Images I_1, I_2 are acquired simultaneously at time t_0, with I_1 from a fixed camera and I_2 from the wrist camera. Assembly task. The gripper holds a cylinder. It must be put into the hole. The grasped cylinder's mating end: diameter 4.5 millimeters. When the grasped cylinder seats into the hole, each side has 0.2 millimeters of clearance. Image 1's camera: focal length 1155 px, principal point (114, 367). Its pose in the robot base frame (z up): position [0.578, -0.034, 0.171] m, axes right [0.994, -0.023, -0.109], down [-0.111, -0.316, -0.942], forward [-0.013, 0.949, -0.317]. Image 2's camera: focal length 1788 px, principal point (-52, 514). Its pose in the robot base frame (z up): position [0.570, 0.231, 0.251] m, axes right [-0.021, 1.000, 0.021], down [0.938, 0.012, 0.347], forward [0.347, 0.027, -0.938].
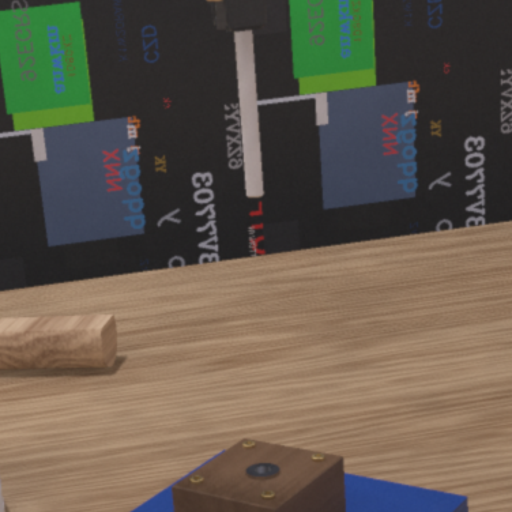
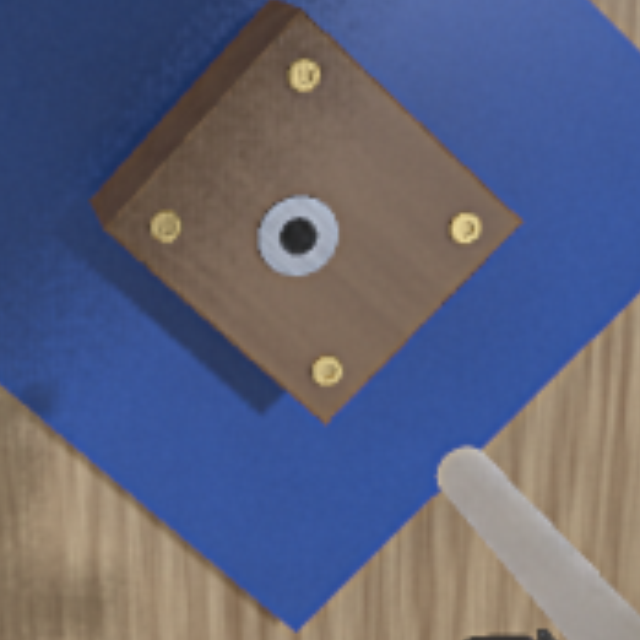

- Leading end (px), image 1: (255, 196)
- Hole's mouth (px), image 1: (262, 469)
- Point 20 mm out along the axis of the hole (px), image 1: (258, 406)
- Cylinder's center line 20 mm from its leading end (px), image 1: (249, 122)
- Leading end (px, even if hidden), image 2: (462, 471)
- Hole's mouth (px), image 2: (298, 236)
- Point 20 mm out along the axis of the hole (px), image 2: (333, 271)
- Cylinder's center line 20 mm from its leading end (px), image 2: (542, 560)
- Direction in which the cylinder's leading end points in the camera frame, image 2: [-0.02, -0.35, 0.94]
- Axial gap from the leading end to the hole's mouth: 82.2 mm
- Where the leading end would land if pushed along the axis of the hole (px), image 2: (273, 260)
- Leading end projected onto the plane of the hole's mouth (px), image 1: (274, 472)

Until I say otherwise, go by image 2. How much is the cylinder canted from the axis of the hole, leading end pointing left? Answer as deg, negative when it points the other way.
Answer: 0

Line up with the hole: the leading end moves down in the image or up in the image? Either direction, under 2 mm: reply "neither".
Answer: Up

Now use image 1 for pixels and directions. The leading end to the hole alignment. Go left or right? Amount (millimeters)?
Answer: 3.5 mm left

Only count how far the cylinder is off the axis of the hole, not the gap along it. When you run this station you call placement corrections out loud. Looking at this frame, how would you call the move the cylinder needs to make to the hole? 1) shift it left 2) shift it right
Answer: 1
